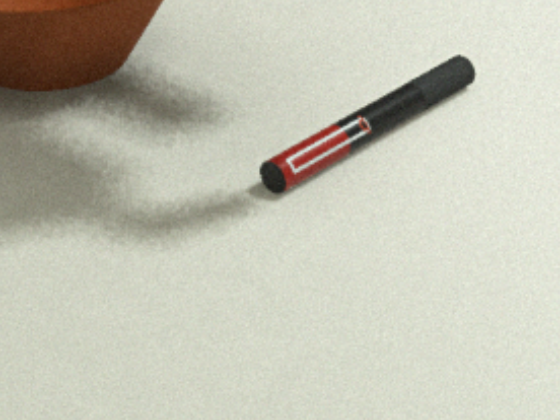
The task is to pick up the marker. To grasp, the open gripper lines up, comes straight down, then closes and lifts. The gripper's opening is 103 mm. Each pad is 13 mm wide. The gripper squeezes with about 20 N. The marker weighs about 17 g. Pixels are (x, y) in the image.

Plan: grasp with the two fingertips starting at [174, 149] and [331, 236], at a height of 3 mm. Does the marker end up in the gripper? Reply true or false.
false
